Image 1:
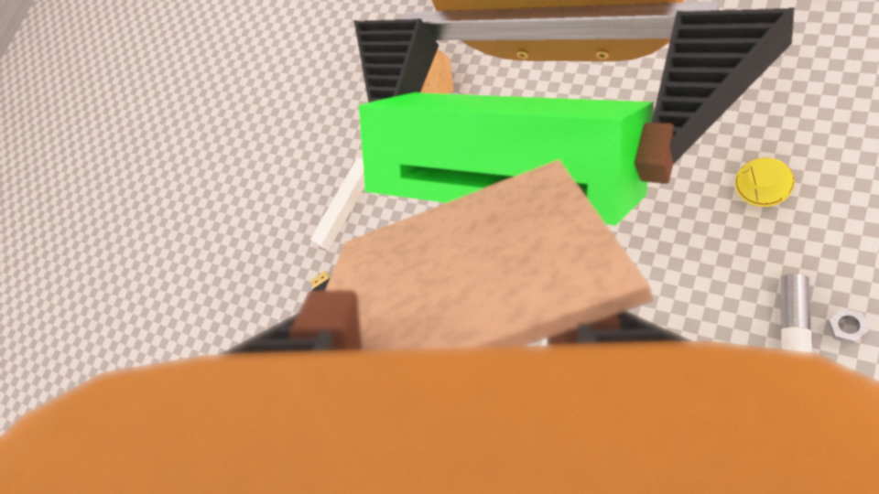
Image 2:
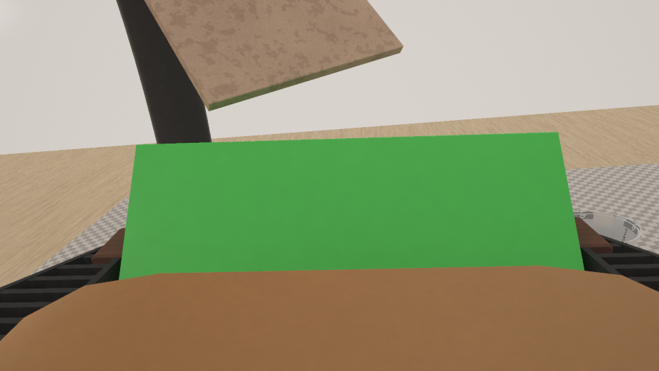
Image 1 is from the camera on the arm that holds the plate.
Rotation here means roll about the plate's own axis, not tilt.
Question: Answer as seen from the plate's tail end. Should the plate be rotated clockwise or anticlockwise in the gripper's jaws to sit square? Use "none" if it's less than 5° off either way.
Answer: clockwise
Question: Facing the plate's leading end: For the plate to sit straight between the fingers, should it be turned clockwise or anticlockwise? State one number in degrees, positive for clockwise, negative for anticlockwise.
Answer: -20
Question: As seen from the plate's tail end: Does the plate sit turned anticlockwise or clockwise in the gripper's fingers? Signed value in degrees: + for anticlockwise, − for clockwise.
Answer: +20
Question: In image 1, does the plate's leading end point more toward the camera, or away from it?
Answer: away
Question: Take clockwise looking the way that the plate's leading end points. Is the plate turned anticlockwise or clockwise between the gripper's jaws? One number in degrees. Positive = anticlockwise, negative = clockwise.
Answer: +20
